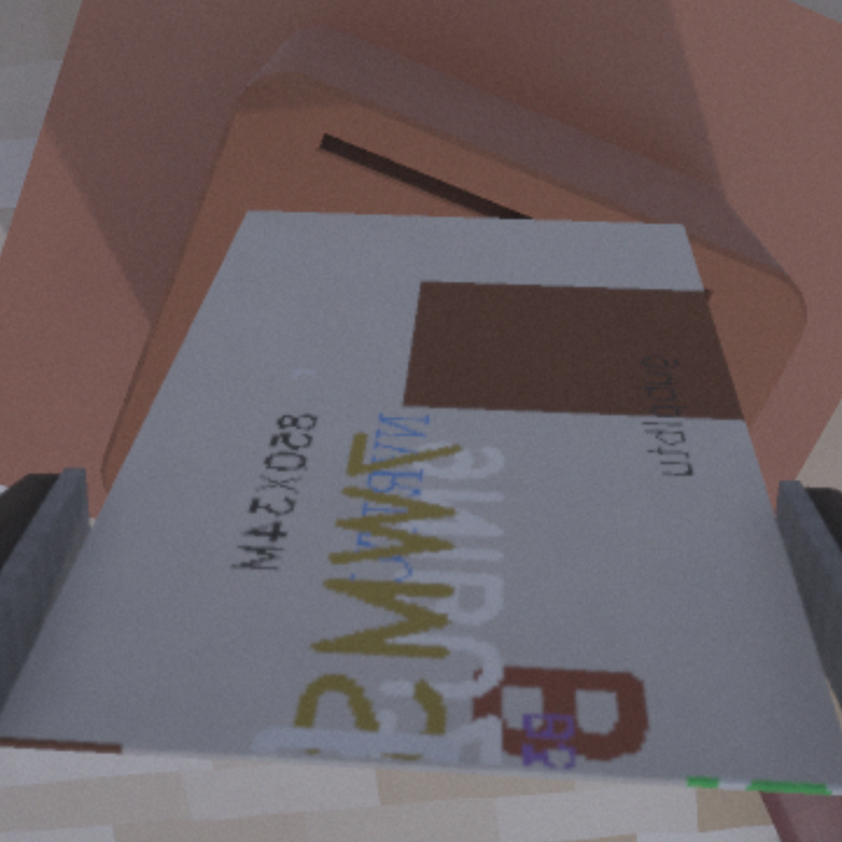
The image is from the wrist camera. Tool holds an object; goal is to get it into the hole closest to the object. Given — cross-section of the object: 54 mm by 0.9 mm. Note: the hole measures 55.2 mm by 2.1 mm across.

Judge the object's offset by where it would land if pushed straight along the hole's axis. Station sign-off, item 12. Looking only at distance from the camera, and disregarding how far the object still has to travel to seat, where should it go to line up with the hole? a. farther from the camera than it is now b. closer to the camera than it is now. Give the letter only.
a
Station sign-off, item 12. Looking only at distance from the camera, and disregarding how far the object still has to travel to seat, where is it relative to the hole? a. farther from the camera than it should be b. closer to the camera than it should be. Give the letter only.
b
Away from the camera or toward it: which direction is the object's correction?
Away from the camera.
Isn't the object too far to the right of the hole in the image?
No
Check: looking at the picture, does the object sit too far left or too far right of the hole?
Too far left
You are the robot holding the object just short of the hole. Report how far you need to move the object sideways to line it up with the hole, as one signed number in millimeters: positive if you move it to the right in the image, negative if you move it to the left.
+6.8 mm
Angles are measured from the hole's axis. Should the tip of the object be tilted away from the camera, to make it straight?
Yes
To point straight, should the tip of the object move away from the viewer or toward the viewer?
away
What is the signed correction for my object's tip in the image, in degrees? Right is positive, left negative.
-3.9°
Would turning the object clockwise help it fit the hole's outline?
Yes.
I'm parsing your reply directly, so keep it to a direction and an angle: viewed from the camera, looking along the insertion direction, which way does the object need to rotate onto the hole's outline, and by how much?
clockwise 21.9°
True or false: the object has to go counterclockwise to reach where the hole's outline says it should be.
False.
